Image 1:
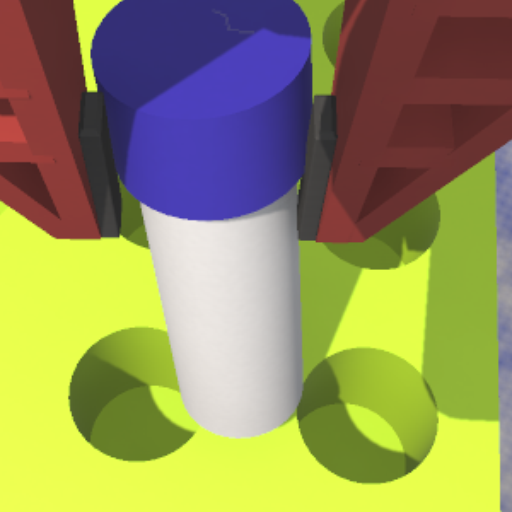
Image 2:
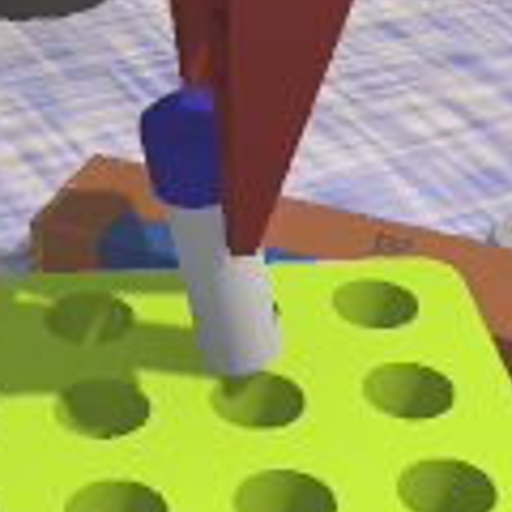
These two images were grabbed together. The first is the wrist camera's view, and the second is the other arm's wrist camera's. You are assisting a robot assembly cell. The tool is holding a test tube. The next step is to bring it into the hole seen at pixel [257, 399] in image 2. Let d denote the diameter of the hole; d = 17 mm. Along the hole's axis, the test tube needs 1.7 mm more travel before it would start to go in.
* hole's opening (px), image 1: [139, 392]
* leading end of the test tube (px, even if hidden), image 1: [242, 387]
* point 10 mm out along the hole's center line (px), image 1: [133, 365]
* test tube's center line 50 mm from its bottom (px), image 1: [203, 68]
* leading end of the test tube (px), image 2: [240, 351]
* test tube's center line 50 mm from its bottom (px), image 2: [193, 132]
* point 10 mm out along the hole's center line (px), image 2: [260, 354]
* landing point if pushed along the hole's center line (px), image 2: [240, 358]
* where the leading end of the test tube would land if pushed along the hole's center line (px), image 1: [241, 392]
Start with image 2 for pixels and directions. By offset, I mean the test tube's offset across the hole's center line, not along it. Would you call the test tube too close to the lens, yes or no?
No
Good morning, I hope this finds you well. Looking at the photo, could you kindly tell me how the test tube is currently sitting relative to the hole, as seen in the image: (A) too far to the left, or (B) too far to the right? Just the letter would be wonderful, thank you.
A
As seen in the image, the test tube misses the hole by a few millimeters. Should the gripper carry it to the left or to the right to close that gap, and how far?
To the right, 4 mm
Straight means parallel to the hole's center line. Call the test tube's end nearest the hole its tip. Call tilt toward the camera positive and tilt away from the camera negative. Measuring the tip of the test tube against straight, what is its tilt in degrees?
-9°
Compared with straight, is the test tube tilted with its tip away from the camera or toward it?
It's tilted with its tip away from the camera.
